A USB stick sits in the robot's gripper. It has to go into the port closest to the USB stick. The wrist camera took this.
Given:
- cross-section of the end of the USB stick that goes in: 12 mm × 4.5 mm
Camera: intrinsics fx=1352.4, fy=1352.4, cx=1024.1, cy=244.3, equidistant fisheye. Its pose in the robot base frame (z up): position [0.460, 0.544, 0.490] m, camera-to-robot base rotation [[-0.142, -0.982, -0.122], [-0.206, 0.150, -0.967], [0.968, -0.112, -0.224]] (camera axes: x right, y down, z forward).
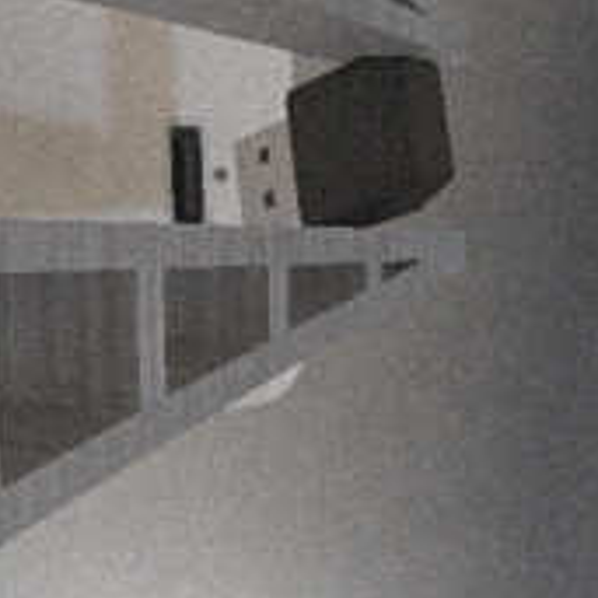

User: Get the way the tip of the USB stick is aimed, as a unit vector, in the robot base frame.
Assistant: [-0.14, -0.02, -0.99]

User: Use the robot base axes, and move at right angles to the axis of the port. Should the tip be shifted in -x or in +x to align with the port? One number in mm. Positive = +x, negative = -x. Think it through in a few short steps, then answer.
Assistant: Move down in the image ≈ -4.2 mm, along [-1.00, -0.08, 0.04]
Move away from the camera ≈ 0.1 mm, along [0.08, -0.98, 0.17]
x: -4.2 × -1.0 + 0.1 × 0.08 = 4.2 mm
Final answer: 4.2

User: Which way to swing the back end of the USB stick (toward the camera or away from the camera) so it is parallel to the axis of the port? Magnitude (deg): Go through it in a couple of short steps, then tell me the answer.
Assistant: Tip at (250, 191)
30 mm back along its center line: (425, 118)
If it were straight, that would be at (403, 152)
The difference has a component of 33.0 px away from the camera
At about 6.75 px/mm, that's 33.0 / 6.75 = 4.9 mm
Its back end leans asin(4.9 / 30) = 9° that way, so its tip points toward the camera
Final answer: toward, 9 degrees

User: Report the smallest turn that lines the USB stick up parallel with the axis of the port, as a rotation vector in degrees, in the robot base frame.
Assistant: [-9, -6, 1]

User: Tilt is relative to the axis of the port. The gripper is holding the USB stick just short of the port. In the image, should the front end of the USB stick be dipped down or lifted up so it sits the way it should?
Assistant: up

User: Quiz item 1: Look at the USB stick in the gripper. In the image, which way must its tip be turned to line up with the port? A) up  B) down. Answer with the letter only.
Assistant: A

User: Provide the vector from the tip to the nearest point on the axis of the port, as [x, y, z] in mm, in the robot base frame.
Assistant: [4.1, 0.2, -0.2]

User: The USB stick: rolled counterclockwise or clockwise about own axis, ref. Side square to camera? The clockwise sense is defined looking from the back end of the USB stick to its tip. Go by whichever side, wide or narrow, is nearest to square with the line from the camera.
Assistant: clockwise

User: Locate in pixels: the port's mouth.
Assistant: (187, 174)

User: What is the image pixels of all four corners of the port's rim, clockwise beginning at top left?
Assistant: (169, 125), (201, 127), (205, 223), (173, 223)

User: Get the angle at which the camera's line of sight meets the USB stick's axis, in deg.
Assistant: 44 degrees

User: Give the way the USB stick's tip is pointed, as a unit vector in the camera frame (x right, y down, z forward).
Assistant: [-0.94, 0.24, 0.26]

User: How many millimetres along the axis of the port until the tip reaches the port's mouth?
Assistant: 13.7 mm

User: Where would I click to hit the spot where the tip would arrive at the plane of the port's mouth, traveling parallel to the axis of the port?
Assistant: (194, 206)
